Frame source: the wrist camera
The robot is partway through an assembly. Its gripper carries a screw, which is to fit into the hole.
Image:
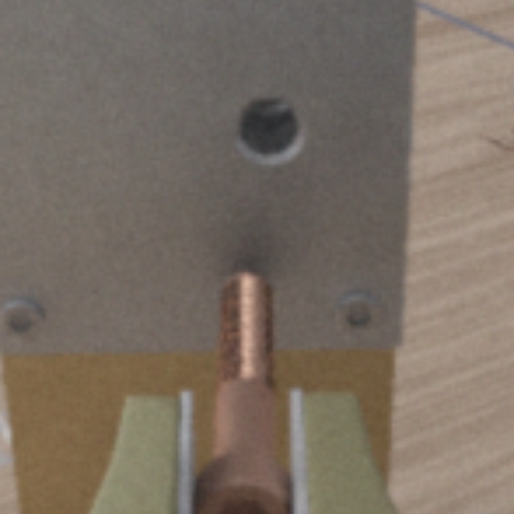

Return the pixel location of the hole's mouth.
x=269, y=131
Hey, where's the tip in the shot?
x=247, y=294
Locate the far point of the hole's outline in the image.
x=270, y=158
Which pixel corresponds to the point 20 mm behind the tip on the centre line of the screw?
x=245, y=391
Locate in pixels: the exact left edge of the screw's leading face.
x=221, y=295
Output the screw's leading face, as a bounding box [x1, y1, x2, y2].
[221, 272, 272, 317]
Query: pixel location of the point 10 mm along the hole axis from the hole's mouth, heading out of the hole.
x=271, y=169
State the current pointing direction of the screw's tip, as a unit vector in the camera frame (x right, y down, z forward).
[-0.01, -0.52, 0.85]
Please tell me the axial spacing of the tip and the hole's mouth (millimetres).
2 mm
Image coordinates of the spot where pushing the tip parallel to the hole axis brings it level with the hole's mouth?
x=247, y=284
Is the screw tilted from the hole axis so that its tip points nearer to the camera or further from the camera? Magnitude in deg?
0 deg
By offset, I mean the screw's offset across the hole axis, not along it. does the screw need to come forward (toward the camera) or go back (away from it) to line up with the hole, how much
forward, 19 mm
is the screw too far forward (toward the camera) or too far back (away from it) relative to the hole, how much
too far back, 19 mm
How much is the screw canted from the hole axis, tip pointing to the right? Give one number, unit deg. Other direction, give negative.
1
